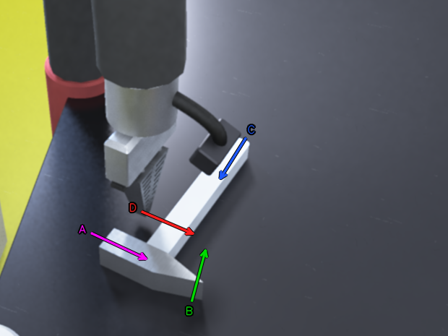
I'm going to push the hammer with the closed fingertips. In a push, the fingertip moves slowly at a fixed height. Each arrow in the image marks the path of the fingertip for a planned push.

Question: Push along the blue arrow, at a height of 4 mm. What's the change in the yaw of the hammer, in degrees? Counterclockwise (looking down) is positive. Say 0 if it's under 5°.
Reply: 0
